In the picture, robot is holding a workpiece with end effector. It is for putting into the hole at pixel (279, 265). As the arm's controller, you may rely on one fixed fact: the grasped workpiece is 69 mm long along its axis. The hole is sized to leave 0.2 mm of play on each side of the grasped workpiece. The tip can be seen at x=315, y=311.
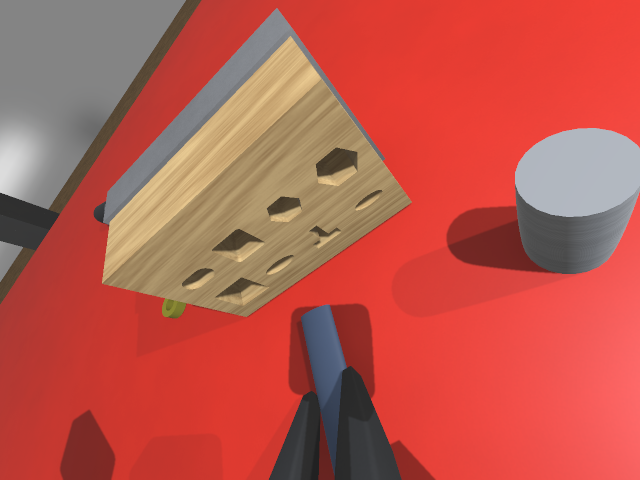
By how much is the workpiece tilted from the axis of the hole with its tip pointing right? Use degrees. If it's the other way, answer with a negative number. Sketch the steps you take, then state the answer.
Tip at x=315, y=311
30 mm back along its center line: x=329, y=371
If it were straight, that would be at x=334, y=368
The difference has a component of 5.4 px left
At about 2.15 px/mm, that's 5.4 / 2.15 = 2.5 mm
Its rear end leans asin(2.5 / 30) = 5° that way, so its tip points right
So: 5
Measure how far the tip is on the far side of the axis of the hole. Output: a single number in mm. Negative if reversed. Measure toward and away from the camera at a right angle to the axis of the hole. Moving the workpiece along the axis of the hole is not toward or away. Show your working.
Tip at x=315, y=311, hole at x=279, y=265
Gap along the axis ≈ 23.5 mm
Pushed straight in, it lands at x=302, y=275
Its miss has a component of 16.5 px away from the camera
Scale that way ≈ 0.99 px/mm
Offset = 16.5 / 0.99 = 16.7 mm
So: 16.7
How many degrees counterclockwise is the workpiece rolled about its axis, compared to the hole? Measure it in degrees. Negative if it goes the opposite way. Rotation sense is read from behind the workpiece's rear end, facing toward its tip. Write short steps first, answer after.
Across its tip, its midline runs from x=301, y=318 to x=328, y=304
Matched to the hole, that would run from x=301, y=318 to x=328, y=304
So it's rolled about 0°
So: 0
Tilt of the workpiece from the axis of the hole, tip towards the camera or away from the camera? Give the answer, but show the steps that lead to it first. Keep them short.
Tip at x=315, y=311
30 mm back along its center line: x=329, y=371
If it were straight, that would be at x=334, y=368
The difference has a component of 0.9 px away from the camera
At about 0.56 px/mm, that's 0.9 / 0.56 = 1.6 mm
Its rear end leans asin(1.6 / 30) = 3° that way, so its tip points towards the camera
So: Towards
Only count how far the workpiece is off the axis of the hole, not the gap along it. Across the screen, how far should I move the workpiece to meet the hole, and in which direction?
10.0 mm to the left
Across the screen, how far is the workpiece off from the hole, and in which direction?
10.0 mm to the right
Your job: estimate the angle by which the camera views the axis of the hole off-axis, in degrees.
56°
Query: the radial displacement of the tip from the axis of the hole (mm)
19.5 mm
